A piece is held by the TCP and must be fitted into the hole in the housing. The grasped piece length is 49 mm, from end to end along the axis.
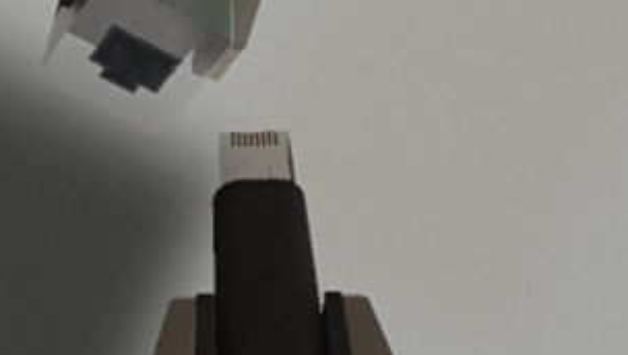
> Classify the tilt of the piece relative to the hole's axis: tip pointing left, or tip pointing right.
Left

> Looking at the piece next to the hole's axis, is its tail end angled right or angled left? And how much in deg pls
2° right

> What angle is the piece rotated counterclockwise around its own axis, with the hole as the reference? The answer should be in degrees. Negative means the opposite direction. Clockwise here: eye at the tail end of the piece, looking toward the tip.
34

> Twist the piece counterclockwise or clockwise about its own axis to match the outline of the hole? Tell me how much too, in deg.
34° clockwise

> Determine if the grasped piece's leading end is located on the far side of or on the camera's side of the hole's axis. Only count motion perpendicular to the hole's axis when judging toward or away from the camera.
Far side

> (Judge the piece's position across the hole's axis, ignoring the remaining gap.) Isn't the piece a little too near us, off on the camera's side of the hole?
No

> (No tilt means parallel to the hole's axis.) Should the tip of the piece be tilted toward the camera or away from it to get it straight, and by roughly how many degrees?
Toward the camera, 4°

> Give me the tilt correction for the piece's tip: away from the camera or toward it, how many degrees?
Toward the camera, 4°

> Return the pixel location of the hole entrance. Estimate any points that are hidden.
(134, 59)

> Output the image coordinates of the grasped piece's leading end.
(253, 147)

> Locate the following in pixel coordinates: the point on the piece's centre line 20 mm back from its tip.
(260, 231)

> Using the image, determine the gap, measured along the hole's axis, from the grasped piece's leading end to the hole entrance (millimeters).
12.4

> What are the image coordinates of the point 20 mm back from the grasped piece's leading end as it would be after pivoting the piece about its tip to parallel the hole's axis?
(255, 237)

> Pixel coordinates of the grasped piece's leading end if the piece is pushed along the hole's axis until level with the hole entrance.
(252, 99)
